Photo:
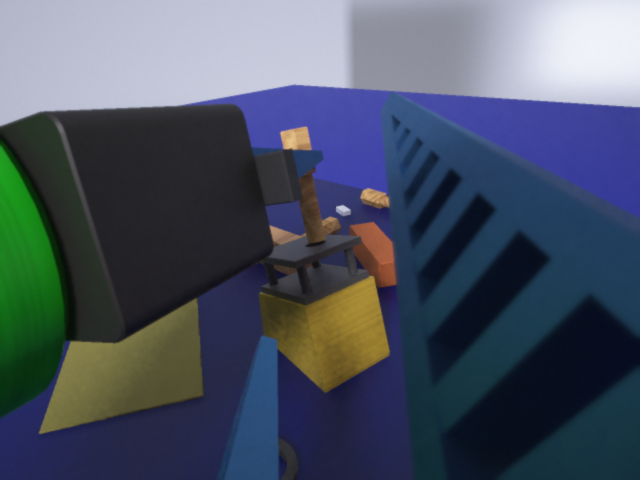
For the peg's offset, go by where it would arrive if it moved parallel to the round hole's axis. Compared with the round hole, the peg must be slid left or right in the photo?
Left

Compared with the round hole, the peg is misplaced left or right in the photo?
Right

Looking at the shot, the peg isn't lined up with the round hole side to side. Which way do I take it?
Left
